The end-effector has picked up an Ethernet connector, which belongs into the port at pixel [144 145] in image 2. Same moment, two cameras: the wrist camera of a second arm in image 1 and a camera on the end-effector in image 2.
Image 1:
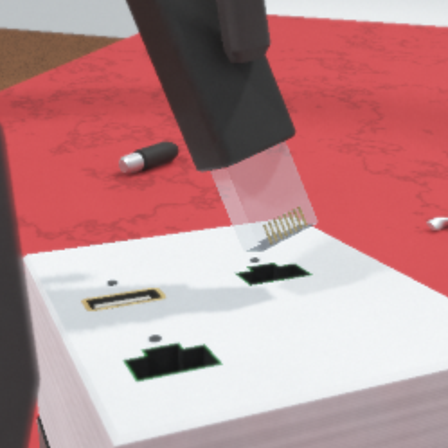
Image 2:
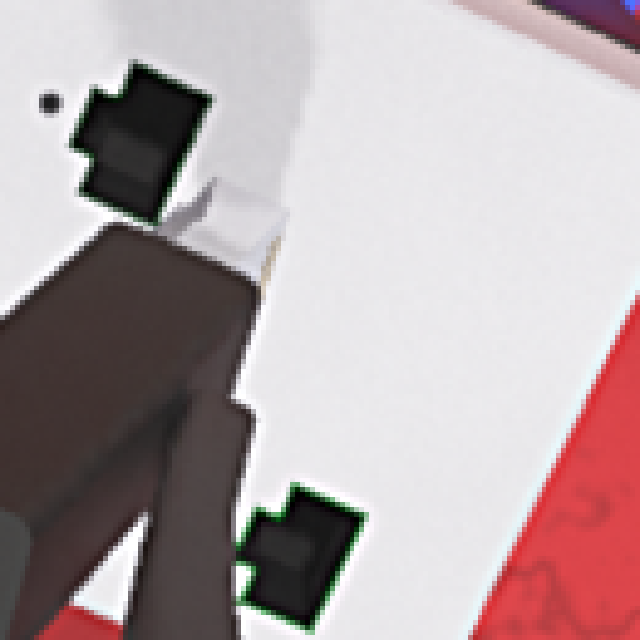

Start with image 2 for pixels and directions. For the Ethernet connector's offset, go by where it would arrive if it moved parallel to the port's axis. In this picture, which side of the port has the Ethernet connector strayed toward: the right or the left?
It has strayed toward the right.

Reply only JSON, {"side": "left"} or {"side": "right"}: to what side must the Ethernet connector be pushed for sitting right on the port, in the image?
{"side": "left"}

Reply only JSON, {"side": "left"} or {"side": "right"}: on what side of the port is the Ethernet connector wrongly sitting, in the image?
{"side": "right"}

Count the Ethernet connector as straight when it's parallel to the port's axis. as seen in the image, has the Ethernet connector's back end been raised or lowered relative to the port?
it's been lowered.

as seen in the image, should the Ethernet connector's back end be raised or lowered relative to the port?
it should be raised.

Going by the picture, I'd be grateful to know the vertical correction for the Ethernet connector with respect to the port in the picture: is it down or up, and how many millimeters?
Up, 7.2 mm

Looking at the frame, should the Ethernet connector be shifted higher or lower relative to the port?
Higher

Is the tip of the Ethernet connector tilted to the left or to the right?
The tip is tilted to the right.

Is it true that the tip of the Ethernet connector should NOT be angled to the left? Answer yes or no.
no

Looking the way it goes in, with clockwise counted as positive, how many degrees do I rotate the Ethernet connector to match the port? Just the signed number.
+6

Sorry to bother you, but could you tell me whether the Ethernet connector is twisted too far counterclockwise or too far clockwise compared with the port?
Counterclockwise
